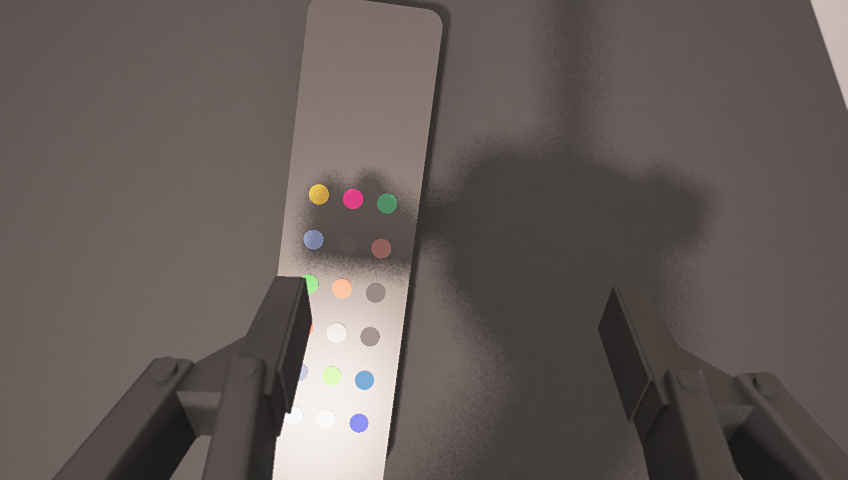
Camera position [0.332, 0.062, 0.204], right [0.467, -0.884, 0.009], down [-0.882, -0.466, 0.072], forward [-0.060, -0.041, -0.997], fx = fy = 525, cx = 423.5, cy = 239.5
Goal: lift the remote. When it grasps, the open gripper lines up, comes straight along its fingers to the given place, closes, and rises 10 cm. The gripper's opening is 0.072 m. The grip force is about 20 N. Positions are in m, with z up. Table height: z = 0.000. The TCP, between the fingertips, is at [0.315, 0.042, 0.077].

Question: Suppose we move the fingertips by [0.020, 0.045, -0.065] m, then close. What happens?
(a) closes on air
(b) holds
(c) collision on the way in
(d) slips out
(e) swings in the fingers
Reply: b

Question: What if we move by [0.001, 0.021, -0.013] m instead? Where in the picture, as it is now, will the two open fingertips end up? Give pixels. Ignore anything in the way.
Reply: [250, 251] and [521, 258]

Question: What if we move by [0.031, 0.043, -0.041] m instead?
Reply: [259, 127] and [488, 134]
